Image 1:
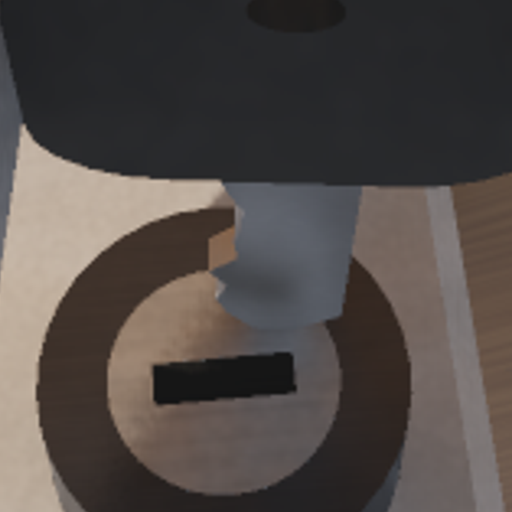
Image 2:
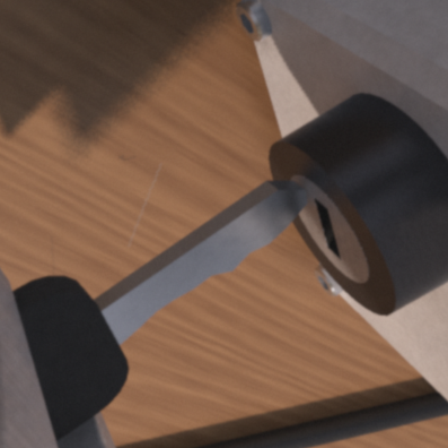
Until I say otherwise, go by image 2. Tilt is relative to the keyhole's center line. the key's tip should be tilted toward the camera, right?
yes
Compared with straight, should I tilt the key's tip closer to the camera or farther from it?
Closer to the camera.
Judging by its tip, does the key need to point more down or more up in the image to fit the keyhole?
down
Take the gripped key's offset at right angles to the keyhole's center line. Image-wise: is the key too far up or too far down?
Too far up
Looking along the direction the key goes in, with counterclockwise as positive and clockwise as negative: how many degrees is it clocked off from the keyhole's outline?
-7°
